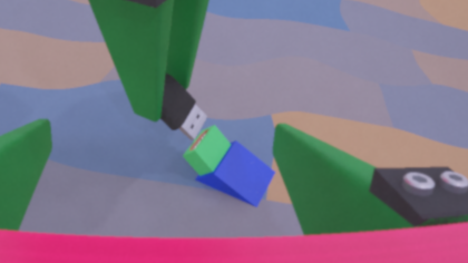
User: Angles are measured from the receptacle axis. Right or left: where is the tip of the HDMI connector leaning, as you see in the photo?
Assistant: right

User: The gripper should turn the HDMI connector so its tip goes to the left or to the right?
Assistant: So the tip goes to the left.

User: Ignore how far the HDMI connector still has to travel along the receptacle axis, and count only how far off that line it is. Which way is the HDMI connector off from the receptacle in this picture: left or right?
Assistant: right

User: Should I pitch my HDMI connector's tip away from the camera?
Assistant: No.

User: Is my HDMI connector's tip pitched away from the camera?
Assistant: Yes.

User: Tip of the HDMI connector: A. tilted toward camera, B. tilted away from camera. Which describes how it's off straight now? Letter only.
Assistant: B

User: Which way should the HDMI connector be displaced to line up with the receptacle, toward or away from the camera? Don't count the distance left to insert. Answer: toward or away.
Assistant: away

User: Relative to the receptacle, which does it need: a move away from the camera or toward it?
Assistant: away
